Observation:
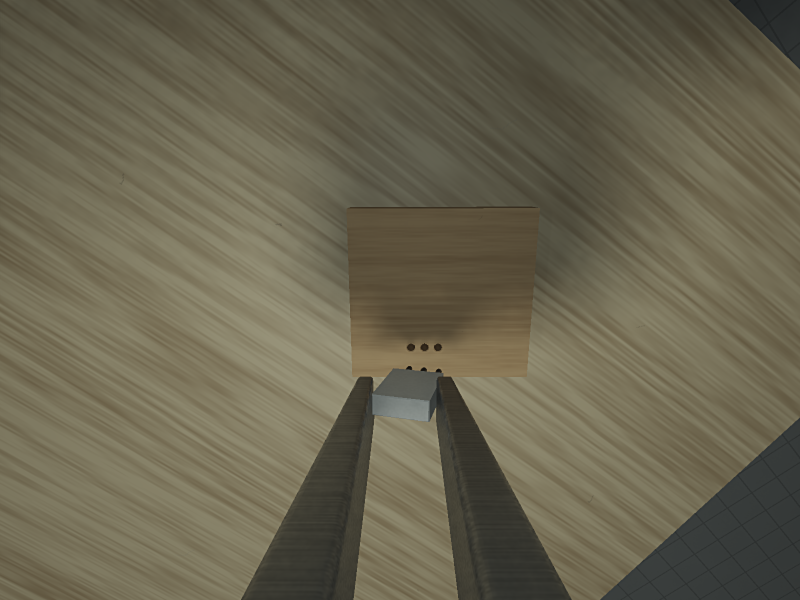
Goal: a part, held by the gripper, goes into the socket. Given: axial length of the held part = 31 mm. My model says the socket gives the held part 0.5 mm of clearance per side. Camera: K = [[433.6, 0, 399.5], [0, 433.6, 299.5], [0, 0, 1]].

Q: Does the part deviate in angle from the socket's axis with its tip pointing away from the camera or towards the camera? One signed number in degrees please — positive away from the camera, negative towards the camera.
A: 6
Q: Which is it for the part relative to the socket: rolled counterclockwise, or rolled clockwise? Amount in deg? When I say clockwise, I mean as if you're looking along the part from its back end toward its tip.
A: 0 degrees
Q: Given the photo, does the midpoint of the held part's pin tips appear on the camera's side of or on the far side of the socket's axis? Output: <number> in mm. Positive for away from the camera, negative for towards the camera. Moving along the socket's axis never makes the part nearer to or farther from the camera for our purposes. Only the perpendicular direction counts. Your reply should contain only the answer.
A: 0.9
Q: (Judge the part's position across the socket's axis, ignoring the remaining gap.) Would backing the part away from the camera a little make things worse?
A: Yes
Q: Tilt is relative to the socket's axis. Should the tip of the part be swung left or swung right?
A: It should be swung left.
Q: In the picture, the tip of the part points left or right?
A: right
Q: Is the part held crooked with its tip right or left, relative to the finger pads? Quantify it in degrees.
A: 15 degrees right
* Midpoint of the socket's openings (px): (424, 347)
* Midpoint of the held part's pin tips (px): (424, 370)
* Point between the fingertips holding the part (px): (405, 398)
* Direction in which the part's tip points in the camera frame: [0.26, -0.18, 0.95]
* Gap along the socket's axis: 18.0 mm
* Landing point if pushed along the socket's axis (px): (421, 350)
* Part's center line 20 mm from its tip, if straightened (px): (427, 398)
